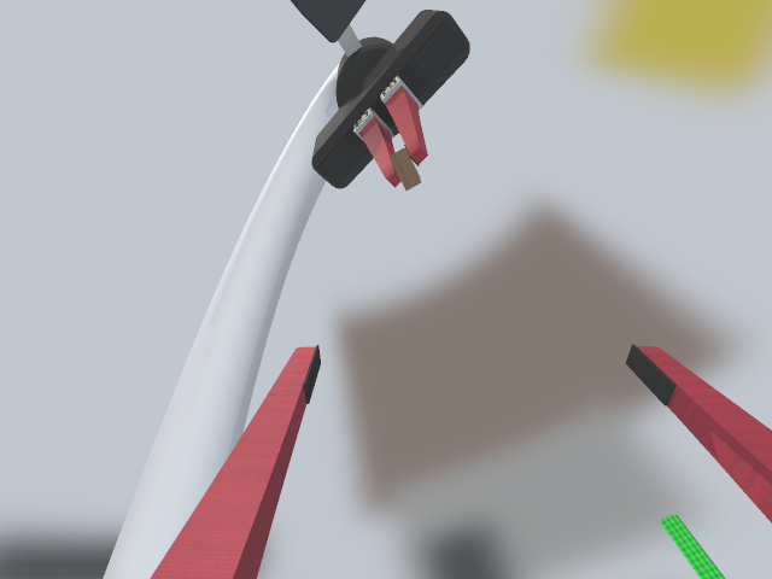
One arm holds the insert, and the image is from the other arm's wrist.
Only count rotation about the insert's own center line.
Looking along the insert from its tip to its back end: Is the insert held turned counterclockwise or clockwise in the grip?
Clockwise
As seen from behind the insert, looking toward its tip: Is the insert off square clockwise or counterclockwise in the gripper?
Counterclockwise
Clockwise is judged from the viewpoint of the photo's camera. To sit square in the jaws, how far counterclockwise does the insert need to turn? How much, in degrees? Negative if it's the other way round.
15
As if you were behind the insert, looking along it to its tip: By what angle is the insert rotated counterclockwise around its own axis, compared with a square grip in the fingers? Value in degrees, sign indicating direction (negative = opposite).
15
